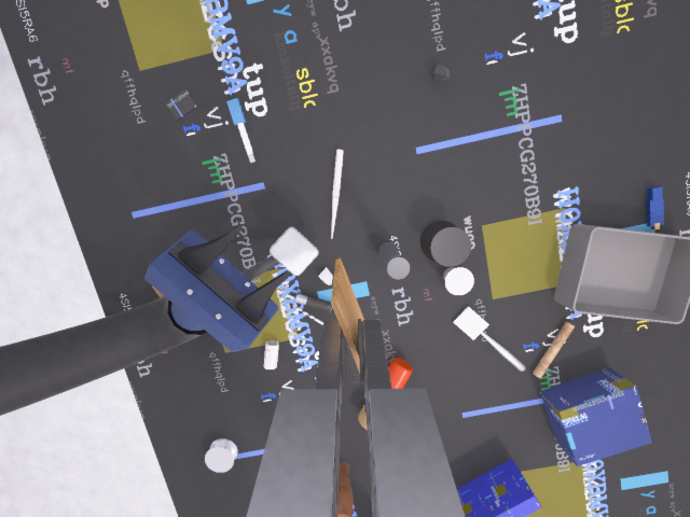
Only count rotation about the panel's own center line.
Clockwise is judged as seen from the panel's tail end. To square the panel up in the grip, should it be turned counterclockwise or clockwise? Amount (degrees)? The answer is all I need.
clockwise, 19°
